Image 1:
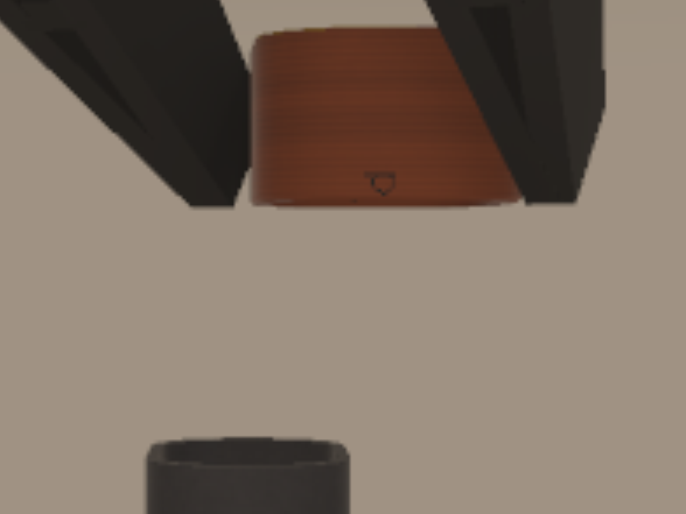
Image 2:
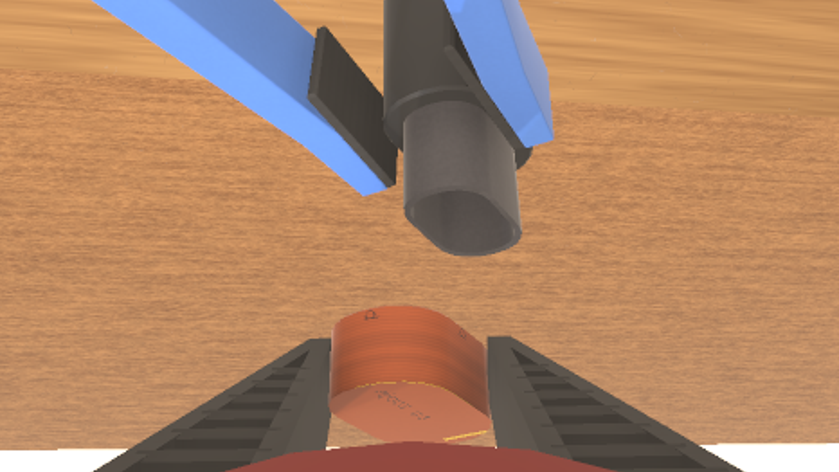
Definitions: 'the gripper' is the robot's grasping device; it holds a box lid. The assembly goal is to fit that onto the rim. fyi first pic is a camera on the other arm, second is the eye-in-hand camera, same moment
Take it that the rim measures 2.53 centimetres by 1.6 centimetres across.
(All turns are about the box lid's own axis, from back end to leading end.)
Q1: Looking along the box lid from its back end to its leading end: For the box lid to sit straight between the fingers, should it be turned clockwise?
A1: Yes

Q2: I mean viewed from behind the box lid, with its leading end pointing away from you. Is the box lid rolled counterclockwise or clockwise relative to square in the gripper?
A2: Counterclockwise
